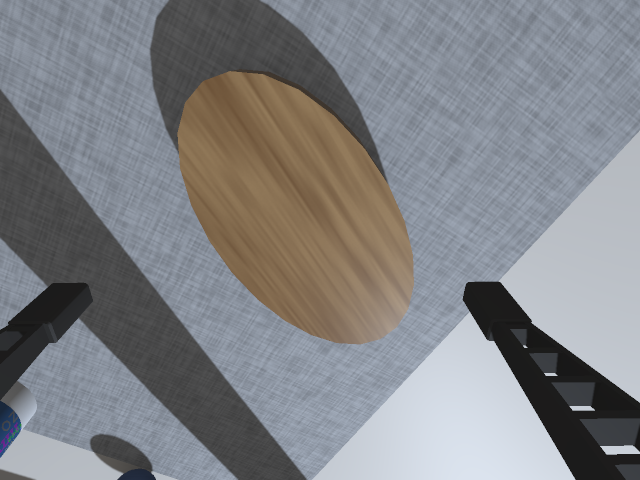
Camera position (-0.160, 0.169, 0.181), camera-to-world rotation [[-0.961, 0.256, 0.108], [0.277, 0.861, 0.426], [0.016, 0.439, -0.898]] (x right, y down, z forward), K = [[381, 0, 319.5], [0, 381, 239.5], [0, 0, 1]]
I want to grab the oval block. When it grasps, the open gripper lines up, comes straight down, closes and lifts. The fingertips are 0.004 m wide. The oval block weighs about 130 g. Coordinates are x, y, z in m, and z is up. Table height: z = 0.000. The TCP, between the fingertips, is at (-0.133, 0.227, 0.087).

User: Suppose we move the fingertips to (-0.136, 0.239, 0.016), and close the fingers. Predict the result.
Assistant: It's held firmly, and lifts cleanly.

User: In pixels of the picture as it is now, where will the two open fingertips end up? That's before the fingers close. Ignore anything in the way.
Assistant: (190, 227) and (421, 227)

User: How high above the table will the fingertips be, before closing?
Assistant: 0.016 m
